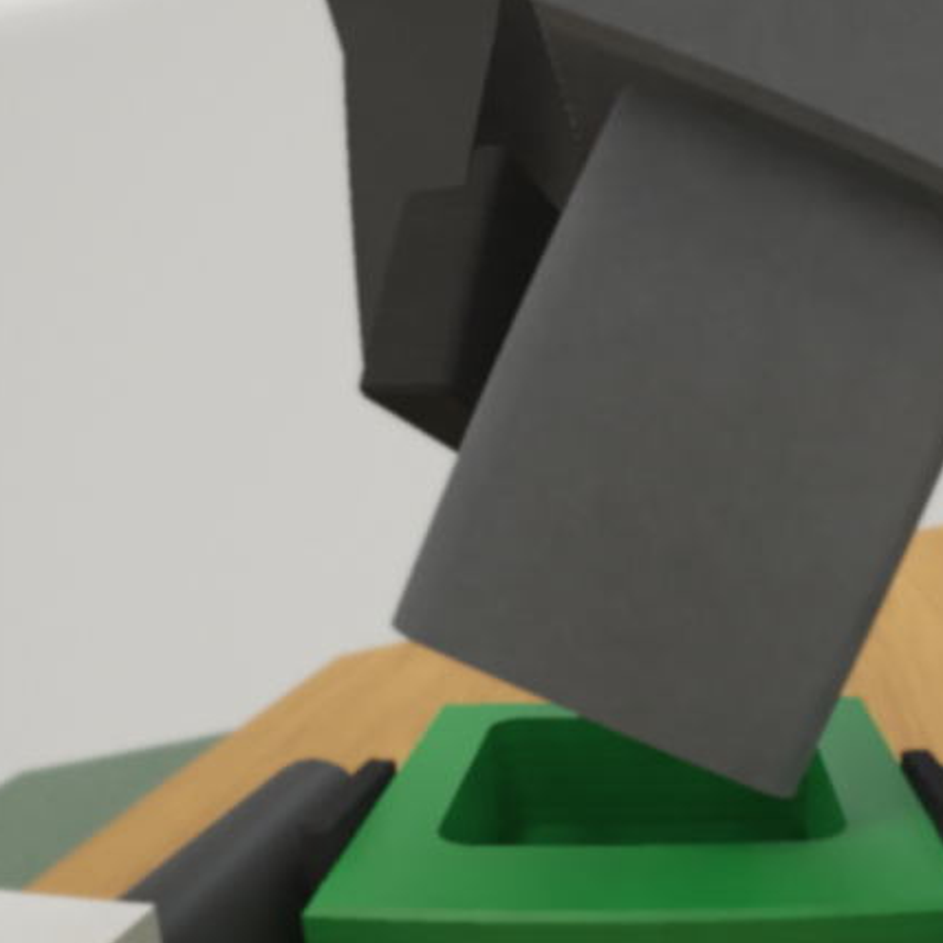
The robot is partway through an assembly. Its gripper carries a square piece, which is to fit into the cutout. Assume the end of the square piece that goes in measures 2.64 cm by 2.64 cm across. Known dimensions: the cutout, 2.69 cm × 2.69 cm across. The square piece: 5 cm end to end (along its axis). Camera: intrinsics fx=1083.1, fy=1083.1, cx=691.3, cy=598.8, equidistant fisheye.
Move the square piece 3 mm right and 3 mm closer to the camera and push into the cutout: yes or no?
No. That move goes the wrong way. Swing the square piece's tail end 25 deg left and 2 deg closer to the camera, pivoting on its leading end. Move the square piece 3 mm right and 3 mm farther from the camera. Then slide it straight in.
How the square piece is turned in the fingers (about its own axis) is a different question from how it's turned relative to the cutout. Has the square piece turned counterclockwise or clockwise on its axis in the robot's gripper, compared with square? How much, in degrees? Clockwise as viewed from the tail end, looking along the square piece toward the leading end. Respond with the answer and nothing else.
22 deg counterclockwise
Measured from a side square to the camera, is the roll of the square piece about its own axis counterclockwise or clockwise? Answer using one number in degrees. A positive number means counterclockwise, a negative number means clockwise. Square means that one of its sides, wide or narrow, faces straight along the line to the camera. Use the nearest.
1
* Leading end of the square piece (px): (604, 672)
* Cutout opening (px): (645, 770)
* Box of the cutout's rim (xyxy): [429, 711, 853, 845]
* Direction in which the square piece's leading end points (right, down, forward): [-0.40, 0.91, 0.12]
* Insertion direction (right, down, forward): [0.02, 0.98, 0.20]
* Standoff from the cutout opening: 9 mm
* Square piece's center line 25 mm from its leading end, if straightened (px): (594, 305)
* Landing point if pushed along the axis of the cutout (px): (609, 787)
